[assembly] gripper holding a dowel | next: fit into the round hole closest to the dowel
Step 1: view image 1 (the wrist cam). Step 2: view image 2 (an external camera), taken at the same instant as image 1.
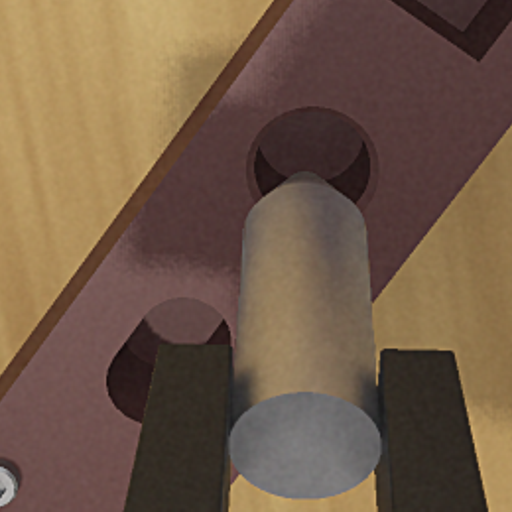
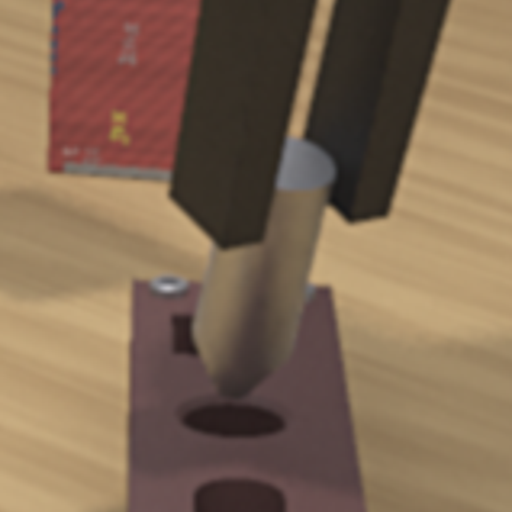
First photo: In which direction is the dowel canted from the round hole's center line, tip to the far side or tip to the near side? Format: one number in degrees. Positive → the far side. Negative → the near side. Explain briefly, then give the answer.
If it were straight, the dowel would be seen about 23° from end-on
It's seen about 39° from end-on
Its back end leans 39 - 23 = 16° to the far side, so its tip points to the near side
Answer: -16
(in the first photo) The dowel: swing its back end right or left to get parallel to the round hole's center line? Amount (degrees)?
1° right
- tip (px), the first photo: (305, 186)
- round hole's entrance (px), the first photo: (312, 170)
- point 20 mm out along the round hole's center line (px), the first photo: (316, 246)
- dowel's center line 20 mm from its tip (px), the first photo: (305, 315)
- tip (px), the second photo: (231, 390)
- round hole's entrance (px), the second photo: (234, 415)
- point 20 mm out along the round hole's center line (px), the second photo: (239, 272)
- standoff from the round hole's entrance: 3.9 mm
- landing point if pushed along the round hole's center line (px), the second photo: (230, 417)
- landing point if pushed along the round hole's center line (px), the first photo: (304, 173)
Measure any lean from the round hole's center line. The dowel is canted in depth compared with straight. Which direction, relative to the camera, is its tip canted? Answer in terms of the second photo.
Away from the camera
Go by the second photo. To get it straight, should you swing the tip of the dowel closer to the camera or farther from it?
closer
